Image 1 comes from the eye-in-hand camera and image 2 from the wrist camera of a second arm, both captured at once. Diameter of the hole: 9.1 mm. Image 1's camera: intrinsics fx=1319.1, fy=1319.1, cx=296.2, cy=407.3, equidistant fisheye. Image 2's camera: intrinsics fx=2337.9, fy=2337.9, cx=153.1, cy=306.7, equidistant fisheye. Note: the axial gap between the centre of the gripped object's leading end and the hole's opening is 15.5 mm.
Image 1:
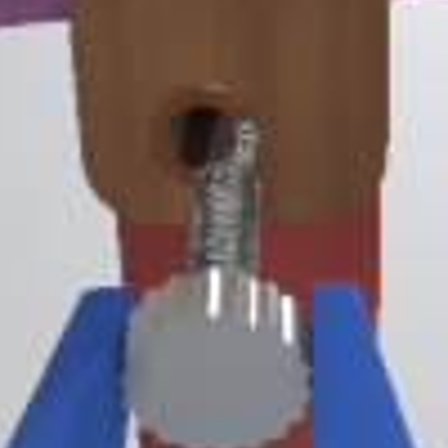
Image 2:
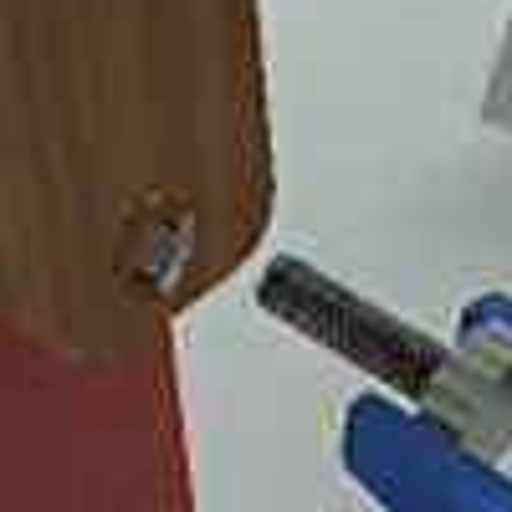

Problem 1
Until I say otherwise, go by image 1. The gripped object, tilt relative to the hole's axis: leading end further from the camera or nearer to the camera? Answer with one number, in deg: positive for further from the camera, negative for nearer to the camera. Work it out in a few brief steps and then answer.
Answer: If it were straight, the gripped object would be seen about 24° from end-on
It's seen about 35° from end-on
Its back end leans 35 - 24 = 11° further from the camera, so its leading end points nearer to the camera
Answer: -11
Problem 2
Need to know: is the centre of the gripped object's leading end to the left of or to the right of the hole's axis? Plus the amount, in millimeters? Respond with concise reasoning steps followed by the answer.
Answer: Leading end at (225, 186), hole at (202, 138)
Gap along the axis ≈ 15.5 mm
Pushed straight in, it lands at (232, 139)
Its miss has a component of 30.1 px to the right
Scale that way ≈ 7.77 px/mm
Offset = 30.1 / 7.77 = 3.9 mm
Answer: right, 3.9 mm
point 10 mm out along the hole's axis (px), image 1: (196, 168)
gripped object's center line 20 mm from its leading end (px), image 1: (220, 293)
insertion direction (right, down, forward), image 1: [0.01, -0.54, 0.84]
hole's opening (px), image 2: (157, 251)
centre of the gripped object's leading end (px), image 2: (272, 278)
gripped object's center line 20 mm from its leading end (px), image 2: (402, 357)
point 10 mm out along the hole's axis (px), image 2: (217, 278)
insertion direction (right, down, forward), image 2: [-0.73, -0.34, 0.59]
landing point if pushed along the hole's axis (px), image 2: (178, 238)
